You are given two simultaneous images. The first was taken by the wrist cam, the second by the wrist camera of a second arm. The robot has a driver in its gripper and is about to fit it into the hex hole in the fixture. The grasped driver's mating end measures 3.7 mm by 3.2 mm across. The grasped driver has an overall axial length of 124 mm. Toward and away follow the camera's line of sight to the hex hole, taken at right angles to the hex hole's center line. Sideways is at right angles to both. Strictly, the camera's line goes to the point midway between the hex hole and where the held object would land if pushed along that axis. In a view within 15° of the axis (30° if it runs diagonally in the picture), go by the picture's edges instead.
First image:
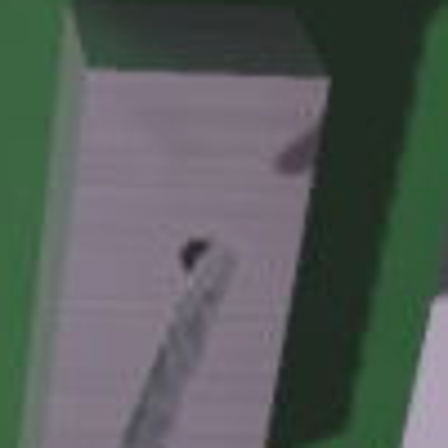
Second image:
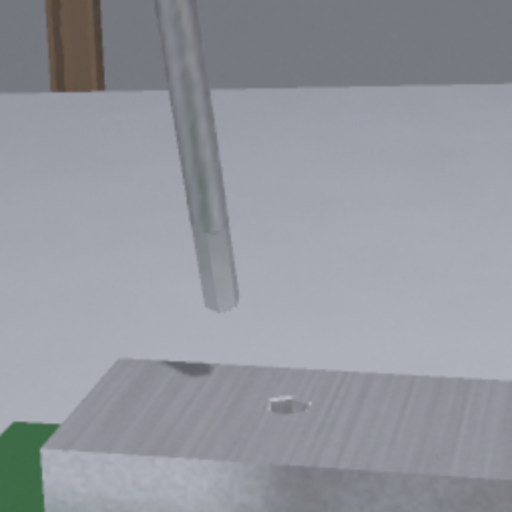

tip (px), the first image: (218, 257)
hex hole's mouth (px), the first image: (200, 257)
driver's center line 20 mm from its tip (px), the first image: (179, 356)
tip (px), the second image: (222, 303)
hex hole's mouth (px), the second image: (287, 404)
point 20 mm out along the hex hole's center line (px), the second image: (284, 215)
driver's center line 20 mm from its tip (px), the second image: (196, 132)
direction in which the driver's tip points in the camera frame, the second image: [0.05, 0.78, 0.62]
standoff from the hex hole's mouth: 10.9 mm
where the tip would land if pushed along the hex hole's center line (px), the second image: (225, 404)
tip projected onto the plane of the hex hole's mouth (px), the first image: (200, 204)

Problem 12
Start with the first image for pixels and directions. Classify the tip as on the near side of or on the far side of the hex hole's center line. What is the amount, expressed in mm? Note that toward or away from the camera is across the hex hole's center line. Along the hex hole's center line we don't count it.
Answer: 6.1 mm to the near side

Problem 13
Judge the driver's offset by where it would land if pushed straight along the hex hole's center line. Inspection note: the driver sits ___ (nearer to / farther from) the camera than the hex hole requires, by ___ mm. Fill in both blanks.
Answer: Nearer to, 6.1 mm

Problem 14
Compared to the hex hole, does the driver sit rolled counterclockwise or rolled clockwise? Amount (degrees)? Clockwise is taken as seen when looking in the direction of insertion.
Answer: Can't tell exactly from this view: somewhere between 23.0° clockwise and 7.0° counterclockwise. A closer look or another angle would help.

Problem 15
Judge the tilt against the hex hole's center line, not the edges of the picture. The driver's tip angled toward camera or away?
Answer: away

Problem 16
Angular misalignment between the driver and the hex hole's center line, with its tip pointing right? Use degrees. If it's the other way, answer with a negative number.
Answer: 18.1

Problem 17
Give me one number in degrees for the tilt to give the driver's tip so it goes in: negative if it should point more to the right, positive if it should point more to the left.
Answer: +18.1°
